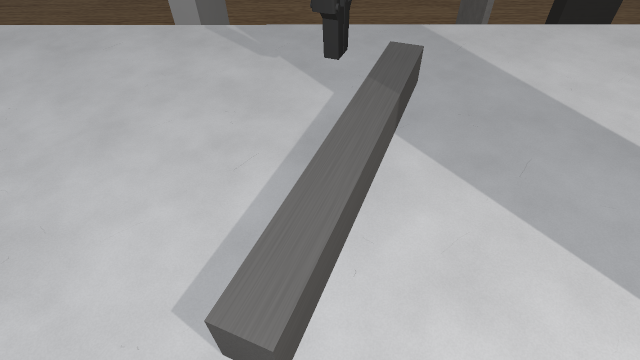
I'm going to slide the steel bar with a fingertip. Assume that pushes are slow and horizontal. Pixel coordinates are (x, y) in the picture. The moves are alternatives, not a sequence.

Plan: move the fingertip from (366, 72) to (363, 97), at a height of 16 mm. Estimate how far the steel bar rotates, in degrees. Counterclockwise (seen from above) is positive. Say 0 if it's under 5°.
0

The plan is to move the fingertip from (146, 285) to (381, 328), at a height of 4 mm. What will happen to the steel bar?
It slides, and turns counterclockwise by about 25° (seen from above).

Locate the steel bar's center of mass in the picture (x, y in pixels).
(355, 151)

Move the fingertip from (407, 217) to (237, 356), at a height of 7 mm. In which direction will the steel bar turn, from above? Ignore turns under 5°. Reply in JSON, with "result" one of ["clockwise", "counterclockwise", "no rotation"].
{"result": "clockwise"}

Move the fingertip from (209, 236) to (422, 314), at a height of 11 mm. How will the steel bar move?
It slides, and turns counterclockwise by about 30° (seen from above).

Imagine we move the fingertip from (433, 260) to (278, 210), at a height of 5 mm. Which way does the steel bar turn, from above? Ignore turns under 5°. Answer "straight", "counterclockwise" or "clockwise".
clockwise

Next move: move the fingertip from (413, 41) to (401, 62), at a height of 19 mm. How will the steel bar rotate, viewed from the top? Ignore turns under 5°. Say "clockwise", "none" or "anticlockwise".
none

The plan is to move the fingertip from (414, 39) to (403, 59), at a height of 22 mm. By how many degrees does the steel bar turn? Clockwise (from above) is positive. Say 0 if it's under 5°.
0

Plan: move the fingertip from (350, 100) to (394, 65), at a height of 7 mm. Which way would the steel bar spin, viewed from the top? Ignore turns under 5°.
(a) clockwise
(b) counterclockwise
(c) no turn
c

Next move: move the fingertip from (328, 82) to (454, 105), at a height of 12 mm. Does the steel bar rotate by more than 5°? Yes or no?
Yes

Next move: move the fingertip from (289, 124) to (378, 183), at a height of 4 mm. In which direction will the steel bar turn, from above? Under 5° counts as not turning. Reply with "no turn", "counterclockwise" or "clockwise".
no turn
